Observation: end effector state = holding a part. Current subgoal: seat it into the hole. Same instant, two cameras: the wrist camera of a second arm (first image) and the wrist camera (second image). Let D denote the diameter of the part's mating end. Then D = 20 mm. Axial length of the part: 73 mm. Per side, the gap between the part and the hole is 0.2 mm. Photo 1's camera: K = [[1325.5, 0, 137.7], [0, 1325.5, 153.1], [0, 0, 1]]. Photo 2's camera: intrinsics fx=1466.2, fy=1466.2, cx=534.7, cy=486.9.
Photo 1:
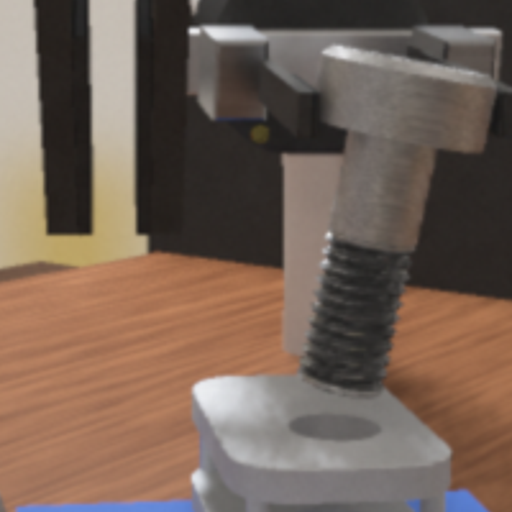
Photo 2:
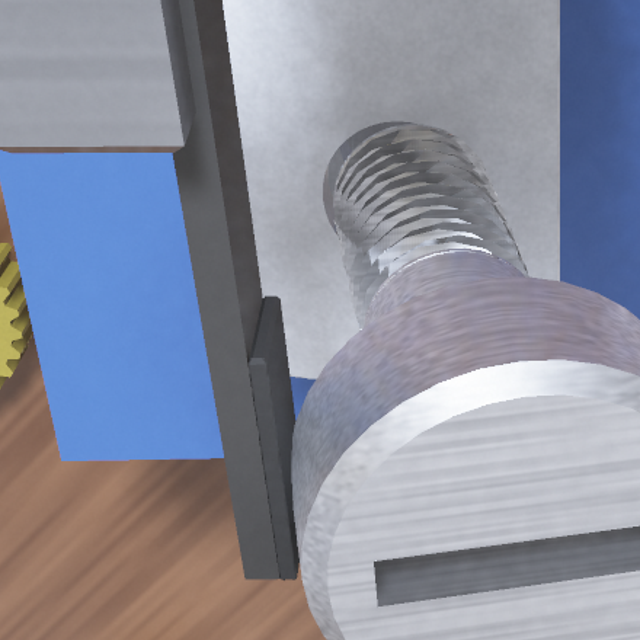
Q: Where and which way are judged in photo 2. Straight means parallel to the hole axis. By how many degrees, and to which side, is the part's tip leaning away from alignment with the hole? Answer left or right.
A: 11 degrees, left
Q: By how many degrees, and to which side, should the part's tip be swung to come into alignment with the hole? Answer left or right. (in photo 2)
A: 11 degrees, right
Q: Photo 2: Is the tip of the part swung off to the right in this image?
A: No.
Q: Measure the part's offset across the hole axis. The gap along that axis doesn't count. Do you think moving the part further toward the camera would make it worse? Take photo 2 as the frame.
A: Yes
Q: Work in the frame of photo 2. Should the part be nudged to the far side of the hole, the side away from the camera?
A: Yes
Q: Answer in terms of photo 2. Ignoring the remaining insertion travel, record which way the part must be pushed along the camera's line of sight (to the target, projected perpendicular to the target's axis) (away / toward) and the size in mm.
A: Away, 3.9 mm
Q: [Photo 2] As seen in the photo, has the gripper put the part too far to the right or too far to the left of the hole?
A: It has put it too far to the right.
